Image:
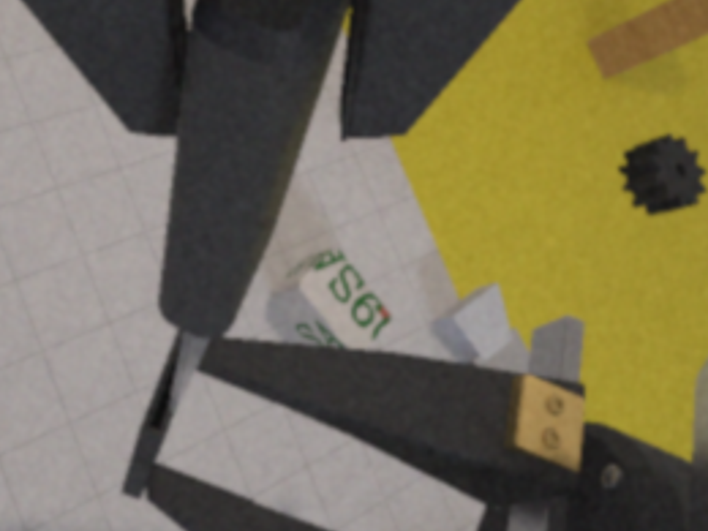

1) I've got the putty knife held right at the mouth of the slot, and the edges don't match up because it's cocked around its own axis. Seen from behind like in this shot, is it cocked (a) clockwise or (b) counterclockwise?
a
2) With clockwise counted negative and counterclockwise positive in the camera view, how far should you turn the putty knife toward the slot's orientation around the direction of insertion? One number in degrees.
+4°
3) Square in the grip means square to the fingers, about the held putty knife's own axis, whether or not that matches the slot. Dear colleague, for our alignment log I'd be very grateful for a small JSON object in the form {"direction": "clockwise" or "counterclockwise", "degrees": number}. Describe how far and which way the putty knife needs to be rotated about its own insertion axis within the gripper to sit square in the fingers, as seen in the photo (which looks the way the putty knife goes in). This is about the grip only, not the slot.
{"direction": "counterclockwise", "degrees": 21}
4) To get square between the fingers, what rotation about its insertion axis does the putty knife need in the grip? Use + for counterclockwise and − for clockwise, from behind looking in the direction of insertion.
21°
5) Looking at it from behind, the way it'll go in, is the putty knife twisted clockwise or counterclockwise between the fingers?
clockwise
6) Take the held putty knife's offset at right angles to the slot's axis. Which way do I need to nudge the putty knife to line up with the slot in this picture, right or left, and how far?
Left, 3.0 mm
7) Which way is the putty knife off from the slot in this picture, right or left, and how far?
Right, 3.0 mm
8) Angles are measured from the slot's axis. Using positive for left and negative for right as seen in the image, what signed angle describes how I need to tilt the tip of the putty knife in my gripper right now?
3°
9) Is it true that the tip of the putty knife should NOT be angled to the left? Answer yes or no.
no
